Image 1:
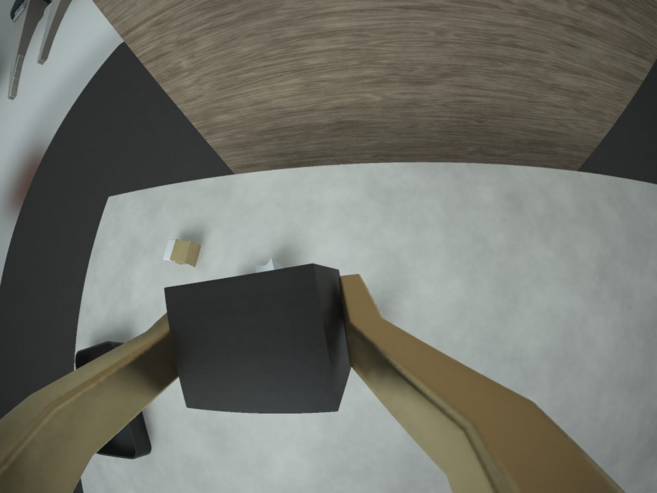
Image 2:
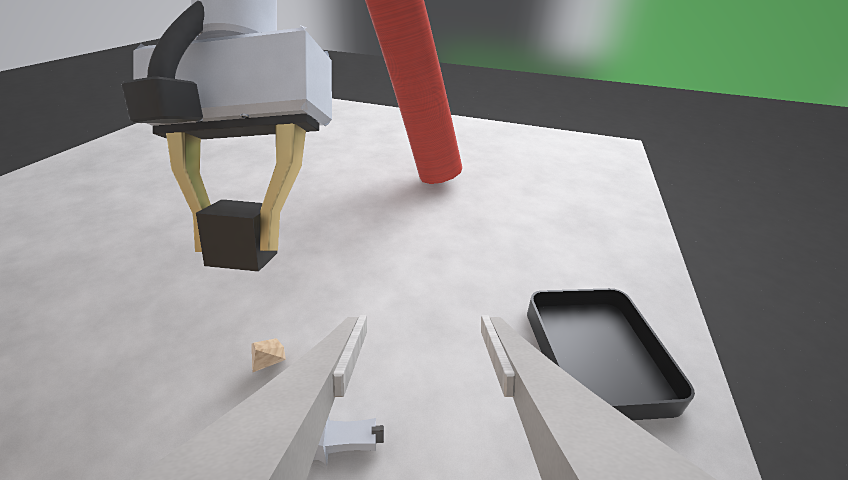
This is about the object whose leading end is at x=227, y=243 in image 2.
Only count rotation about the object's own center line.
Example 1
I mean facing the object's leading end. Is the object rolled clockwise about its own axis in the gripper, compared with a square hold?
Yes

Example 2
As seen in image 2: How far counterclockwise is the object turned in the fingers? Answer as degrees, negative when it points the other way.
-8.5

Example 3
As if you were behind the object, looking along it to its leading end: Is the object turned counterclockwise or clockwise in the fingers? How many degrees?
Counterclockwise, 8.5°

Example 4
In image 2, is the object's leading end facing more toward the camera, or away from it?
Toward
